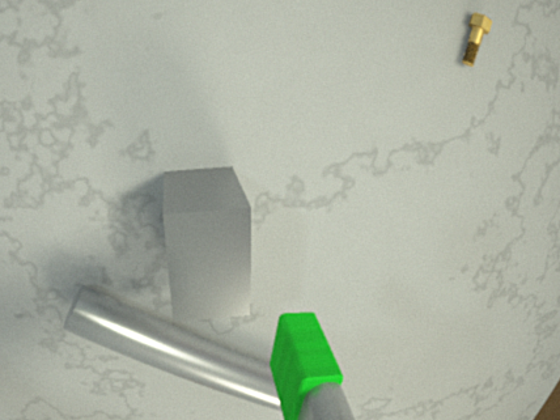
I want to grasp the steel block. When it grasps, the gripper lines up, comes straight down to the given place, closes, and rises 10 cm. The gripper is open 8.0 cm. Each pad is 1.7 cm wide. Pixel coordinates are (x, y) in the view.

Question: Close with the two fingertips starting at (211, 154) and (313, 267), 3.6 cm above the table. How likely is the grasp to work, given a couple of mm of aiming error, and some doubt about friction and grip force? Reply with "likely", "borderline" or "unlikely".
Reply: unlikely
